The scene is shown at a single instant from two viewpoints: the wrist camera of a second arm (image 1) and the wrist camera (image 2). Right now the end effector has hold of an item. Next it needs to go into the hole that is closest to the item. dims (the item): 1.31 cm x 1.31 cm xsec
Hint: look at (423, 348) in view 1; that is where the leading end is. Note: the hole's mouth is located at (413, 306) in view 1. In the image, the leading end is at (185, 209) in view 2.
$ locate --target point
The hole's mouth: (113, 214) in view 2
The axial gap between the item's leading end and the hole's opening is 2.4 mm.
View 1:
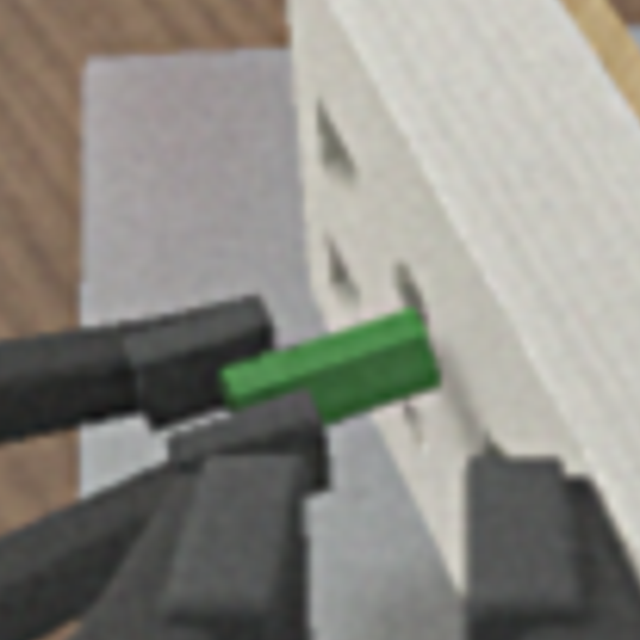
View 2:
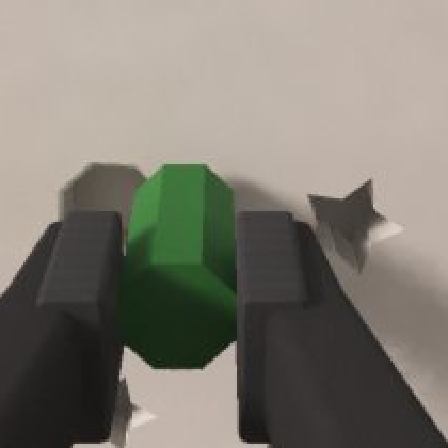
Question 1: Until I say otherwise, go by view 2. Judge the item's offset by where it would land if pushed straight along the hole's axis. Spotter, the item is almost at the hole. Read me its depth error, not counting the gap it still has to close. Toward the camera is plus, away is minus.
+3 mm
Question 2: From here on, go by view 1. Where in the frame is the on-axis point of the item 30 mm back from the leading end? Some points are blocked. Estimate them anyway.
(238, 409)
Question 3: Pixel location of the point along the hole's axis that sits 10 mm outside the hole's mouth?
(353, 326)
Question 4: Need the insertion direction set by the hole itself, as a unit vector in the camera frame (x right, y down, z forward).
[0.92, -0.32, 0.23]
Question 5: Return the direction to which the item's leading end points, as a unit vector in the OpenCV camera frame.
[0.92, -0.32, 0.23]
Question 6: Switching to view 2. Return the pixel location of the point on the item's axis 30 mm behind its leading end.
(177, 314)
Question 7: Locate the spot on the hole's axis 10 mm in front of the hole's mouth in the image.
(106, 244)
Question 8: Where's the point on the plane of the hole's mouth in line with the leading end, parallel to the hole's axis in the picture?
(185, 202)
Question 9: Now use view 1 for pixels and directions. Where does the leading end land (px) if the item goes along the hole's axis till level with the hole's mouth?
(437, 343)
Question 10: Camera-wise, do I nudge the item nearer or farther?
farther
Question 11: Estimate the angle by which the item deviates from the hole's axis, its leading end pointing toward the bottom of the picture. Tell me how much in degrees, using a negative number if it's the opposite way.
0
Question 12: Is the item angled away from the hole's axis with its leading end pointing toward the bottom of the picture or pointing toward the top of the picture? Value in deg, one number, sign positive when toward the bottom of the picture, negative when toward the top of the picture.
0
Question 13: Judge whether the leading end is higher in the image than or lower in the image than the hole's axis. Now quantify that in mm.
Lower, 7 mm
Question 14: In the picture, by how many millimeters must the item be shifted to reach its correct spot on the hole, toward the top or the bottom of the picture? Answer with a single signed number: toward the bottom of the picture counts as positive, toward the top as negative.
-7 mm
